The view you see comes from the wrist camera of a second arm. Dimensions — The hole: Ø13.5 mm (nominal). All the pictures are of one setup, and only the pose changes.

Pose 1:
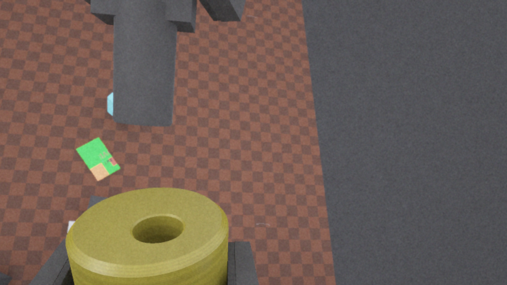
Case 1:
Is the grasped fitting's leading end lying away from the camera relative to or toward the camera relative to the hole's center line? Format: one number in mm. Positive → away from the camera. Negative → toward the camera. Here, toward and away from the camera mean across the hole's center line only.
-0.7

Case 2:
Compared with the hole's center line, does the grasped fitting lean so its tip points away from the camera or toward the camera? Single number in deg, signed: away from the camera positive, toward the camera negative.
-9

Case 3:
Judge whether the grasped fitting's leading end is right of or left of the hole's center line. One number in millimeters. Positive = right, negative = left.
-1.4

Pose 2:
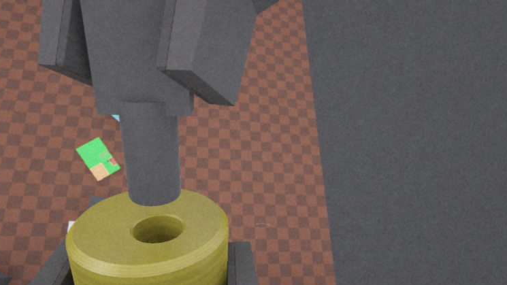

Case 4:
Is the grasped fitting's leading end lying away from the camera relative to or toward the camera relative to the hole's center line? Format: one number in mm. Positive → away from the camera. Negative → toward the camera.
0.0

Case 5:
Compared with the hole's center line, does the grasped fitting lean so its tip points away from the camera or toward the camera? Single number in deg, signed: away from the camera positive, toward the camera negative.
0

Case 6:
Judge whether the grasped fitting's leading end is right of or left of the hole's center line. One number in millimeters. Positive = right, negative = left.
0.0

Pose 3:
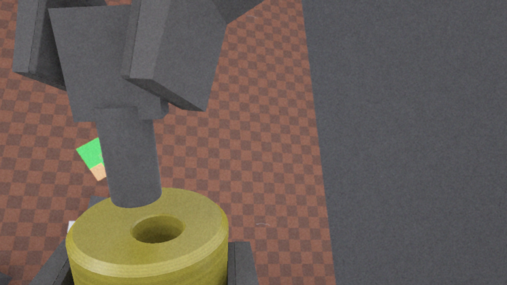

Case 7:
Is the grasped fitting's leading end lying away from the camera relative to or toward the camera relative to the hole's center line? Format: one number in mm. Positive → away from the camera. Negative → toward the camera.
3.3

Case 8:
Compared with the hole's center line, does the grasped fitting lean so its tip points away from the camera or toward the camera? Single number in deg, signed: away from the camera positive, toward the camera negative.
-2

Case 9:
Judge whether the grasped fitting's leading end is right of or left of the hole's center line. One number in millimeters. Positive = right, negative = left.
-4.6

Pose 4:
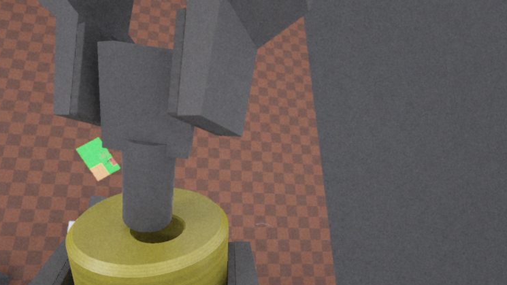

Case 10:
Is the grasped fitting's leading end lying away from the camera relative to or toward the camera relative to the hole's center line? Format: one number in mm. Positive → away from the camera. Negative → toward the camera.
3.6

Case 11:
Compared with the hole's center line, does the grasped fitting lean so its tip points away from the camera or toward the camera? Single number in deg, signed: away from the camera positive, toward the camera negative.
5

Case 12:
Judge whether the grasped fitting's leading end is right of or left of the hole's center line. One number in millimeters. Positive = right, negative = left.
-2.6

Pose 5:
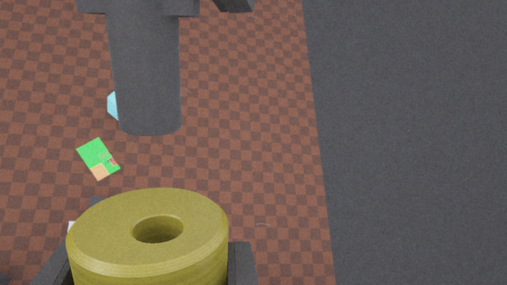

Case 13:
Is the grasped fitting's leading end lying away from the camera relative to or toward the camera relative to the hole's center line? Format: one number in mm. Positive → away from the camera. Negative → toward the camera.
-5.6

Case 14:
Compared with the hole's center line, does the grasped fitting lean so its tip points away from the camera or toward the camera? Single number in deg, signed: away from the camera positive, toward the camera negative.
3

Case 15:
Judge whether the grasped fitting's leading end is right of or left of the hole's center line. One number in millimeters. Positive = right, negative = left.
0.3

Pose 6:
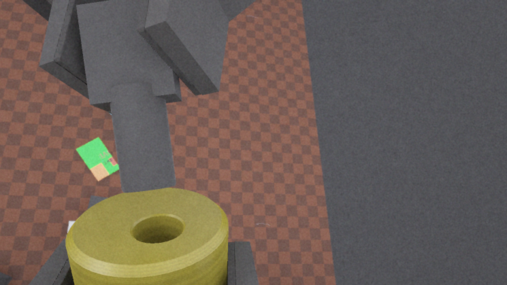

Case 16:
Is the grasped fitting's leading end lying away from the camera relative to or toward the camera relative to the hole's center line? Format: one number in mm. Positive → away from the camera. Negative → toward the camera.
-1.7

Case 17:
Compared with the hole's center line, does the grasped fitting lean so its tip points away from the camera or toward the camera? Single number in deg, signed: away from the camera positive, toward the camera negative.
-22

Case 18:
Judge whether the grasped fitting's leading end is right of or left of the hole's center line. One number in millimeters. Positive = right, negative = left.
-1.3

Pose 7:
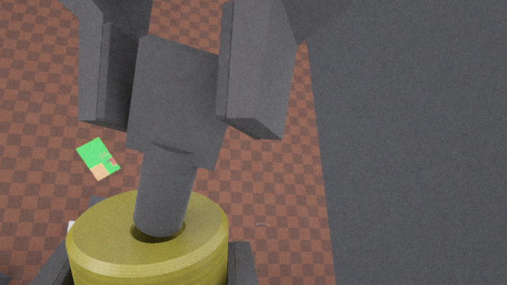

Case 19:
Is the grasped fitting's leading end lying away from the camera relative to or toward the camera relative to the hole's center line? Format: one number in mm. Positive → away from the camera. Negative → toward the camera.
0.1

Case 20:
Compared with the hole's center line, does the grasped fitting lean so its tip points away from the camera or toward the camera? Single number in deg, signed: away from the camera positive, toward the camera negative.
10

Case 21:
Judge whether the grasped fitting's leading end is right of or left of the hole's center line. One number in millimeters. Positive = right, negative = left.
0.1

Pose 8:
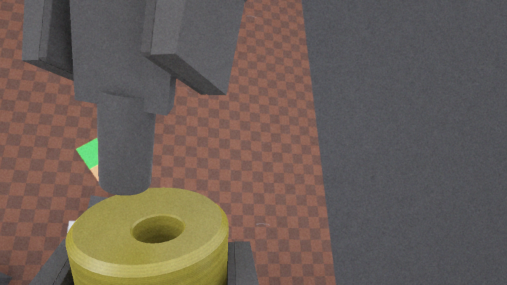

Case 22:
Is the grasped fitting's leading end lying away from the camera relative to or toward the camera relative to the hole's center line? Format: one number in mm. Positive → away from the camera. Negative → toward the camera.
5.0

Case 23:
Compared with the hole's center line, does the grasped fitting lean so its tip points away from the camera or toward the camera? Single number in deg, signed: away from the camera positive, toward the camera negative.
6

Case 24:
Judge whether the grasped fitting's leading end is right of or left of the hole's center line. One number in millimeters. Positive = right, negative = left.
-7.2
